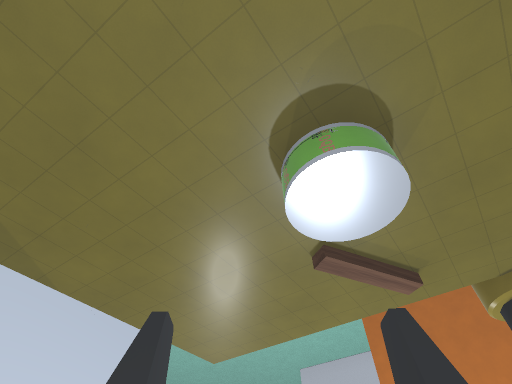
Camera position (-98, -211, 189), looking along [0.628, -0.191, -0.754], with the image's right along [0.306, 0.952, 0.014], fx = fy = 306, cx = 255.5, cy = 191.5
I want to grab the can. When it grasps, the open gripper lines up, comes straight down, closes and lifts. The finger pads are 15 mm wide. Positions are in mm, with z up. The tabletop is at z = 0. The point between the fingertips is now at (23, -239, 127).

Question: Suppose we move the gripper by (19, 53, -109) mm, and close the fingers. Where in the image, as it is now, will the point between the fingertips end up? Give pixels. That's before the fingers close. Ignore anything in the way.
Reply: (347, 166)

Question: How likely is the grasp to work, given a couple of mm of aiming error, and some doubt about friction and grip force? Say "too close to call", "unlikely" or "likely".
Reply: likely
